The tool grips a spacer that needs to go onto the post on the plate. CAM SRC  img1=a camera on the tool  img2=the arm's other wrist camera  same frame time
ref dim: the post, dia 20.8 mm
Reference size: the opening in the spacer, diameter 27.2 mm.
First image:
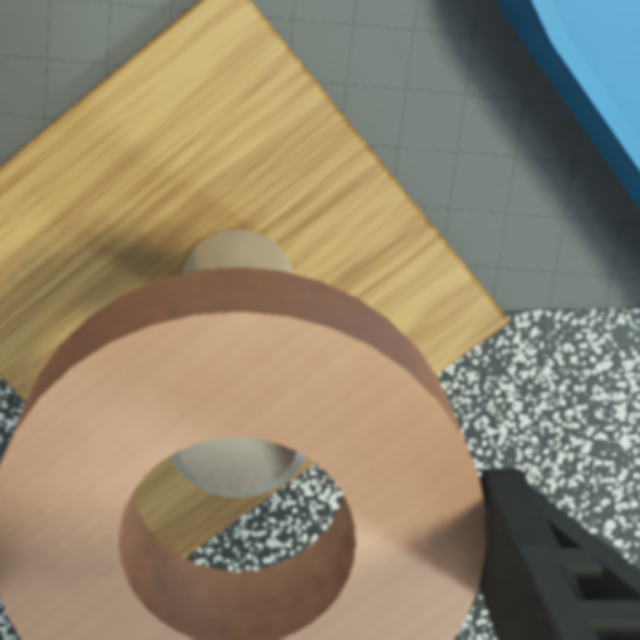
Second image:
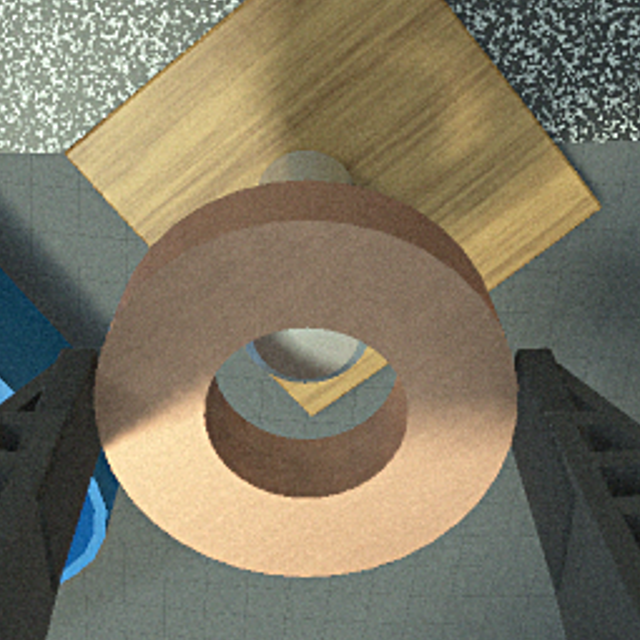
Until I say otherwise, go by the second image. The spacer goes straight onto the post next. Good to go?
Yes. It's lined up and straight, so guide it straight on.
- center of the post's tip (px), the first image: (237, 436)
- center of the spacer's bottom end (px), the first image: (237, 477)
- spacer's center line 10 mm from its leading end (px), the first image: (237, 520)
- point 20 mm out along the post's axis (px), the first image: (237, 516)
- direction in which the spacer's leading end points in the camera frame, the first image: [0.00, -0.28, 0.96]
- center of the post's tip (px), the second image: (305, 332)
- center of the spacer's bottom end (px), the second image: (306, 362)
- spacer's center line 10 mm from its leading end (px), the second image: (306, 397)
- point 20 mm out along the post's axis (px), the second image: (305, 400)
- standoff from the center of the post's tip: 10.1 mm
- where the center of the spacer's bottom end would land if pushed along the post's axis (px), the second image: (306, 330)
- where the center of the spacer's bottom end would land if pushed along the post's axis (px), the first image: (237, 439)
